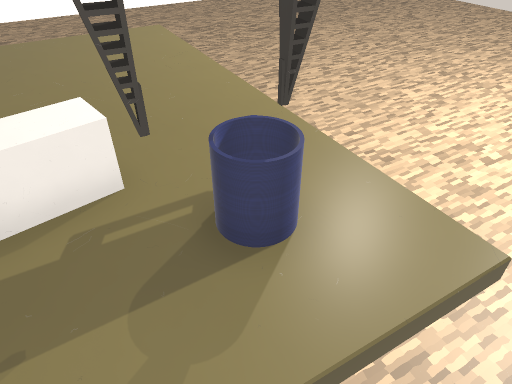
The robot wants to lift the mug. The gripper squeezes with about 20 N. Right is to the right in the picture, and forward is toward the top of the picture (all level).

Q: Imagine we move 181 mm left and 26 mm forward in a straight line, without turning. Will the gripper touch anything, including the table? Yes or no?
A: No
